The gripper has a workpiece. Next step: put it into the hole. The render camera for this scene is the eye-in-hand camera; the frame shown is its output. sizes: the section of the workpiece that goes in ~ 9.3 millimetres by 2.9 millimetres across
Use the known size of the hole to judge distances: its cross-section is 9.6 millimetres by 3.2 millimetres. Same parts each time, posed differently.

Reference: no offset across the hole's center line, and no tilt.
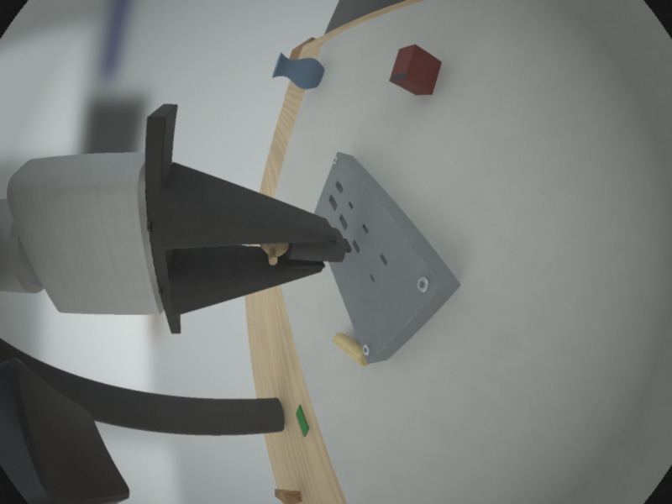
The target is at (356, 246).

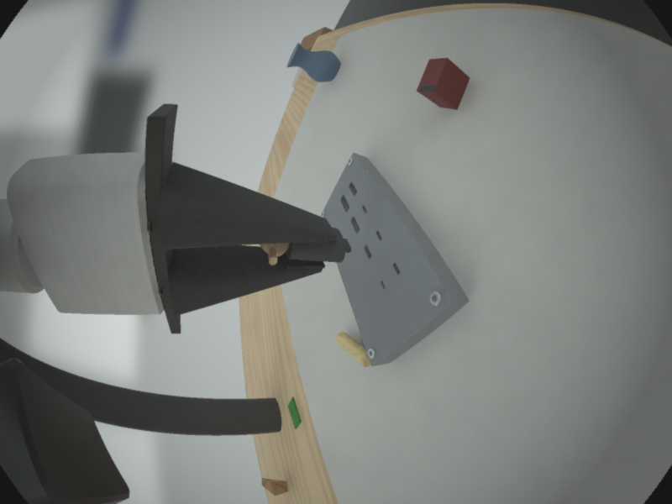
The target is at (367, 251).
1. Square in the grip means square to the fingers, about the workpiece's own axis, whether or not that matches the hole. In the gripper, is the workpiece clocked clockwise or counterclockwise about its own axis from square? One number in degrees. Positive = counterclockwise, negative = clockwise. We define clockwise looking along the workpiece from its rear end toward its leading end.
0
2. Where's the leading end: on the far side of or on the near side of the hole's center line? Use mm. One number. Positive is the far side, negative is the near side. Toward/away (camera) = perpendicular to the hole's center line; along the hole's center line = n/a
2

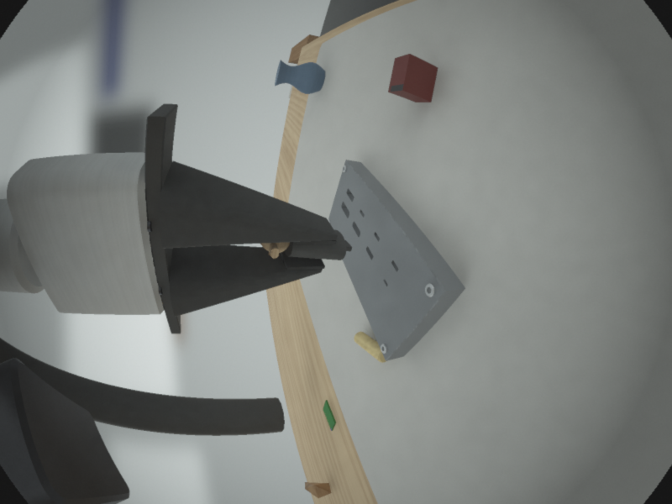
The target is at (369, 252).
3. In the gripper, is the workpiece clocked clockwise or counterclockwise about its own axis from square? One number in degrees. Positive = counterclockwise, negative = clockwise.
14
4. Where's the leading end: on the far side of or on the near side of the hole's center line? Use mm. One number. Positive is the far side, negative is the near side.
-5

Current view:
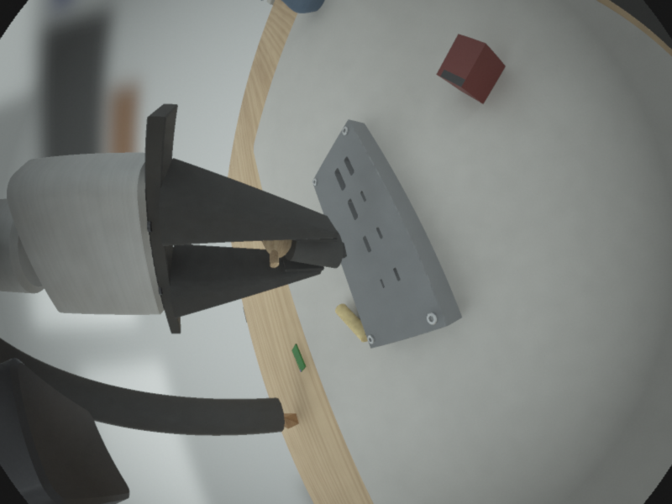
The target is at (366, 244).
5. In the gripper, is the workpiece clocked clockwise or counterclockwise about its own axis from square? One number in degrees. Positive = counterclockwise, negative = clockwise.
-19
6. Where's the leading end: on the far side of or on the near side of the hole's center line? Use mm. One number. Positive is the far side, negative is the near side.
8

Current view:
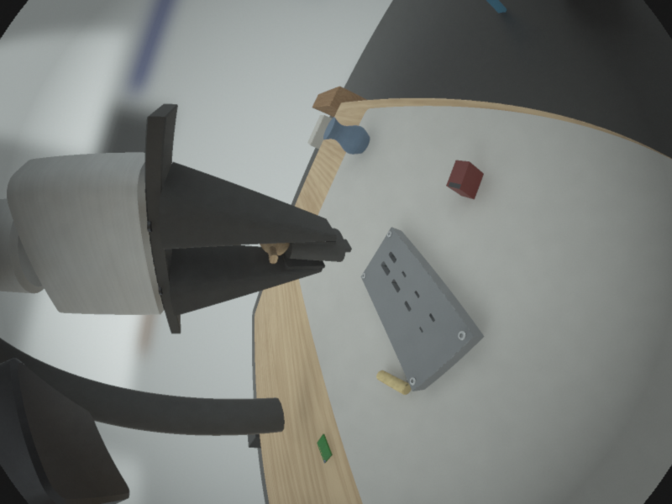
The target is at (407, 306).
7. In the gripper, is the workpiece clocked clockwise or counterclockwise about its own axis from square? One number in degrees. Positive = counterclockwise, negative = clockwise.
4
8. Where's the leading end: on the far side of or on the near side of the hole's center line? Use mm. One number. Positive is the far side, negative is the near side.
-17
